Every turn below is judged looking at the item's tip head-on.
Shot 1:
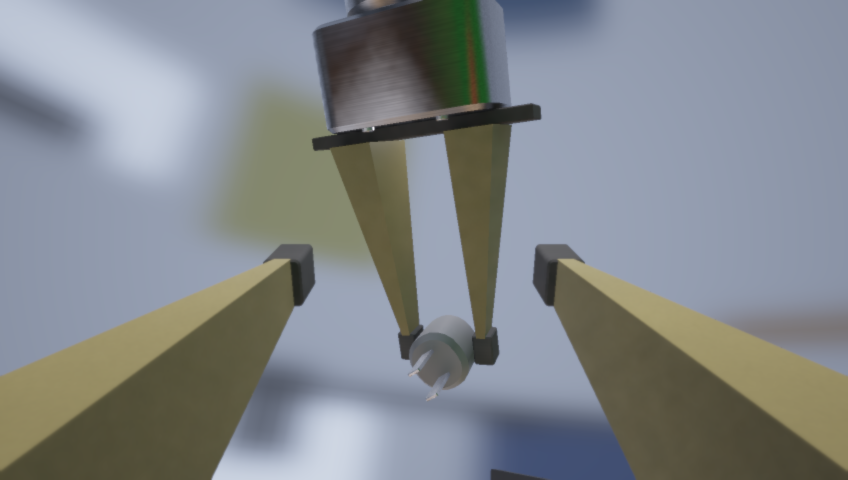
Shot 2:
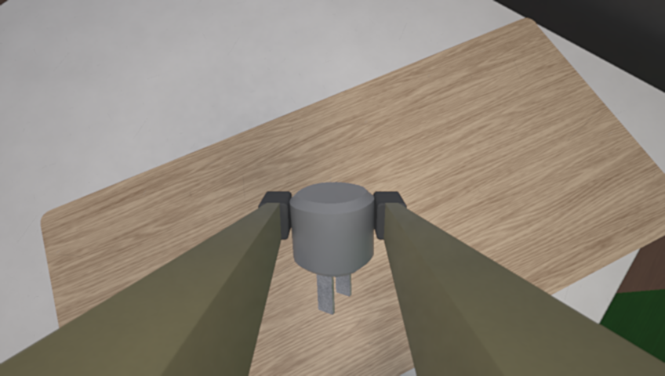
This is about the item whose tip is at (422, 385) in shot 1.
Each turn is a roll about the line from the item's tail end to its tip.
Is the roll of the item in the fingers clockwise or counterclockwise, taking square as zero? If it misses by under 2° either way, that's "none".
Counterclockwise
